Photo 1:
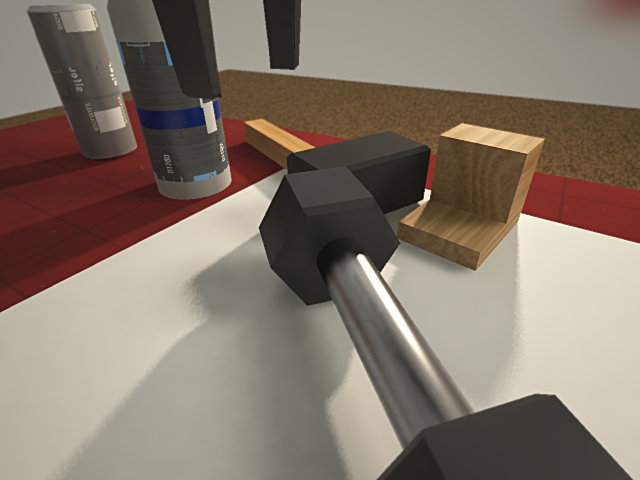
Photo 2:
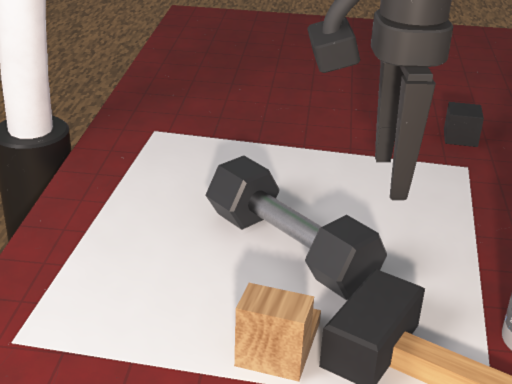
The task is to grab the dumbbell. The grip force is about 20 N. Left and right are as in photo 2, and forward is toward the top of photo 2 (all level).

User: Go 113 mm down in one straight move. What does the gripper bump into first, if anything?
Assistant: The table
